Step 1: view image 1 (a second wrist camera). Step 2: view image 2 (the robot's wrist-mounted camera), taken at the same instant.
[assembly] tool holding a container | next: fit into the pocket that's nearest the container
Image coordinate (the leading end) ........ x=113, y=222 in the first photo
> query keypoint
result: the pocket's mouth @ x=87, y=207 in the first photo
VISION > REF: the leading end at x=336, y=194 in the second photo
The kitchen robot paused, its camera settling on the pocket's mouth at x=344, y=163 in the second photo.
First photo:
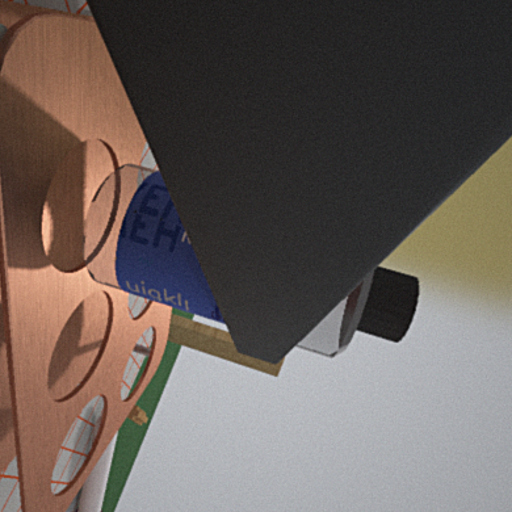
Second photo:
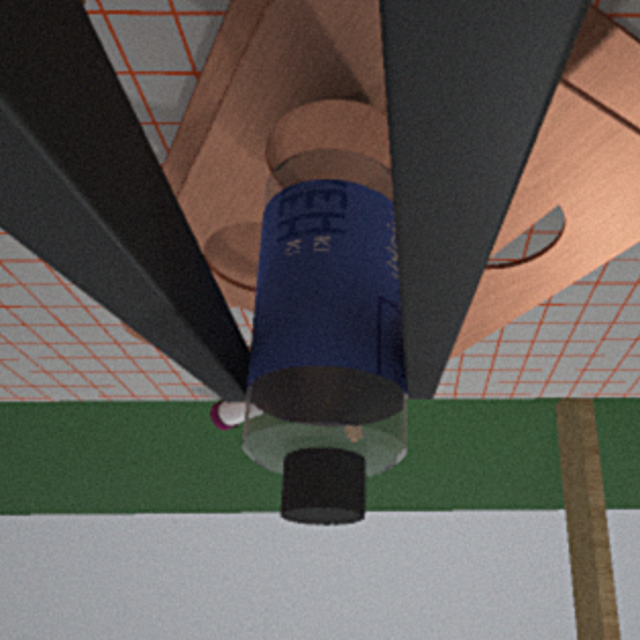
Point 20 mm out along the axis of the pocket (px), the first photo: x=153, y=226
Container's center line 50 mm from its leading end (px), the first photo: x=288, y=274
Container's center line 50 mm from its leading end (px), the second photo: x=328, y=382
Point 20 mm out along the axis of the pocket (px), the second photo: x=342, y=230
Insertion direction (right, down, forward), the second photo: [-0.01, -0.94, 0.35]
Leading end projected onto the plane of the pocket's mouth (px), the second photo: x=337, y=166
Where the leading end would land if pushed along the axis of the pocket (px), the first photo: x=85, y=214

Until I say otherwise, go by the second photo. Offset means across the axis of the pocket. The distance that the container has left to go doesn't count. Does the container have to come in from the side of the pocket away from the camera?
Yes

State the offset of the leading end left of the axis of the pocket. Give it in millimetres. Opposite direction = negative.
2

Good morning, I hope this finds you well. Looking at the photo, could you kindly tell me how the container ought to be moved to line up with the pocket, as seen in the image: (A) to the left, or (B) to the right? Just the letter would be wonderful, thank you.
B

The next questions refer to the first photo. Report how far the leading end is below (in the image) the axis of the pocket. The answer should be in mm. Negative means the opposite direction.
2
